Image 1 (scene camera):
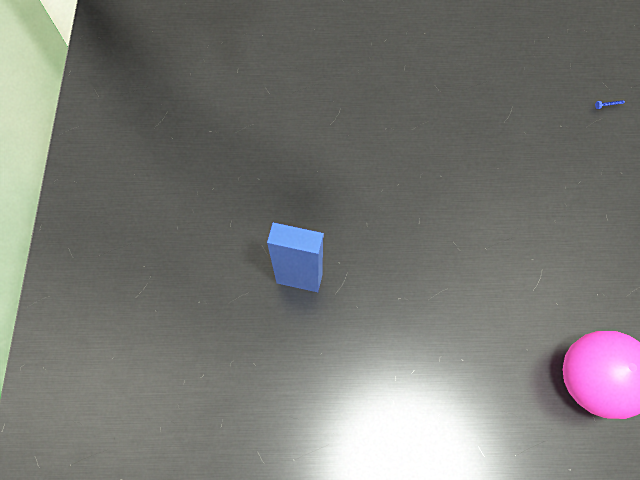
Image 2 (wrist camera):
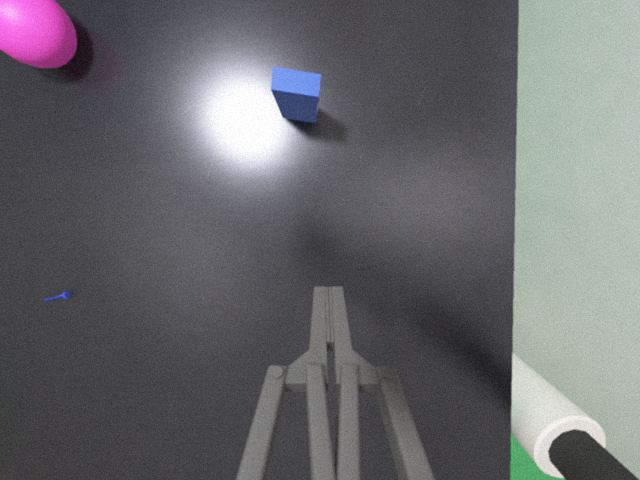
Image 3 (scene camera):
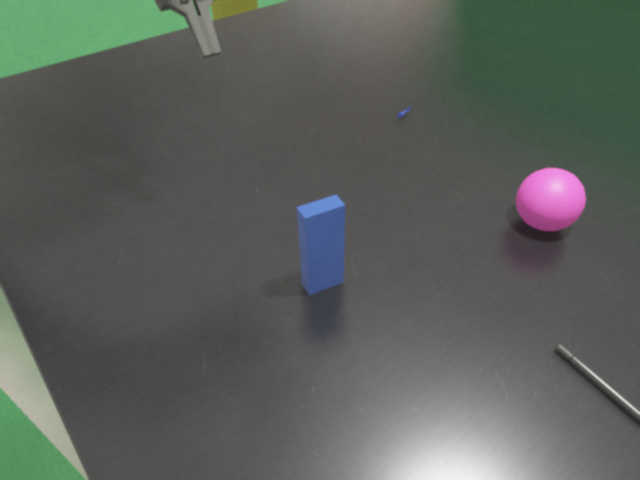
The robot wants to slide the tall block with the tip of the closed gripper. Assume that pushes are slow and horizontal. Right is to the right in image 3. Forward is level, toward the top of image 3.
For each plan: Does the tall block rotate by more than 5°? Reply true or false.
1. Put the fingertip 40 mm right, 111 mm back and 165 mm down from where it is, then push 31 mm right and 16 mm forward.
true
